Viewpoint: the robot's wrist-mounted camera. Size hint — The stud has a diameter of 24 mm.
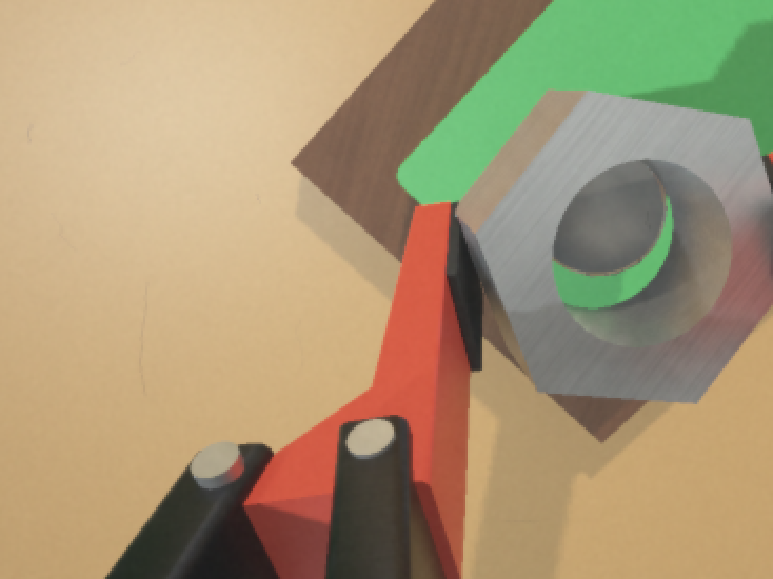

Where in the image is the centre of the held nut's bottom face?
x=597, y=229
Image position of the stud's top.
x=596, y=210
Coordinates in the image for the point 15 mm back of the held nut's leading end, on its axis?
x=630, y=247
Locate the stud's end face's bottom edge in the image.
x=596, y=273
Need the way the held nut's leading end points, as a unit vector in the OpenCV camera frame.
[-0.26, -0.15, 0.95]
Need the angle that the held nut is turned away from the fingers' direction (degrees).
26
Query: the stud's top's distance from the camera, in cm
14.0 cm
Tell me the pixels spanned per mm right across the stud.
6.1
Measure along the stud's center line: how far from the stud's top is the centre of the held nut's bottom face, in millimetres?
Unclear when looking along the axis: roughly 8 to 23 mm. A look from the side would settle it.
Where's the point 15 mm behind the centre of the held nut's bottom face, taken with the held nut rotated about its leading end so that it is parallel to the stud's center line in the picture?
x=597, y=257
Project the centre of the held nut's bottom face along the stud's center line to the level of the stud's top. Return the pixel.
x=596, y=211
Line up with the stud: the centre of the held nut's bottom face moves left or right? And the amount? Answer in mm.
0.0 mm
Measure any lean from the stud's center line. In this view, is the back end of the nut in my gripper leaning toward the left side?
No
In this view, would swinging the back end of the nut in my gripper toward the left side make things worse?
No
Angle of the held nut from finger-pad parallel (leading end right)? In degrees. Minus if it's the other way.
-14
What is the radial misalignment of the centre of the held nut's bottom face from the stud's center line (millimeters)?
0.2
